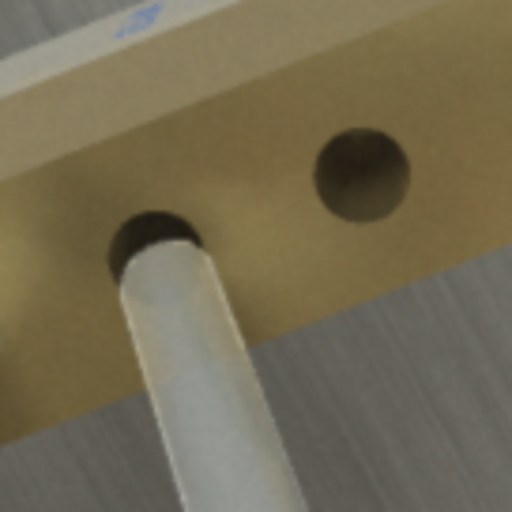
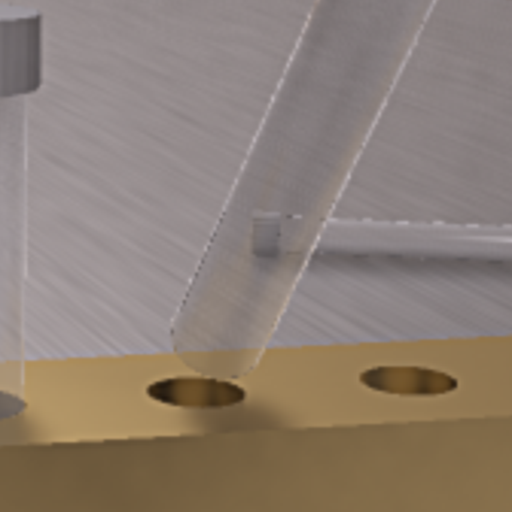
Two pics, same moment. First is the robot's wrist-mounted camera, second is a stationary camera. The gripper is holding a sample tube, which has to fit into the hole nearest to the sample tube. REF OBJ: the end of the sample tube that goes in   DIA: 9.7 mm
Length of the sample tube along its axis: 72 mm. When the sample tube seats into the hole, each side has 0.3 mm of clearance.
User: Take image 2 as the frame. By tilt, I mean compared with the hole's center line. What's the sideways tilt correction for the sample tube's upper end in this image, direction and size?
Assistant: Left, 17.5°
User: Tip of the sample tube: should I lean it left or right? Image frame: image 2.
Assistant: Right.
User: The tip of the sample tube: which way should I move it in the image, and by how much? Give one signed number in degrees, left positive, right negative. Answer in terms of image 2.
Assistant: -17.5°
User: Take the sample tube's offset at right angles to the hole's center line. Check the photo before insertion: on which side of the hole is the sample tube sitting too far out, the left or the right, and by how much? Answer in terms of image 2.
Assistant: The right, 1.4 mm
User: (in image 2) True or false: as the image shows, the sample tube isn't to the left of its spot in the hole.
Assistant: True
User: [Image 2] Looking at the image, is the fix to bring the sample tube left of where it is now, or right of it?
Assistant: The fix is to bring it left.
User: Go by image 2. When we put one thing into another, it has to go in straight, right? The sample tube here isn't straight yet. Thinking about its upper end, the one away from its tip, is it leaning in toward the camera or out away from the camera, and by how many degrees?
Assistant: In toward the camera, 23.8 degrees.
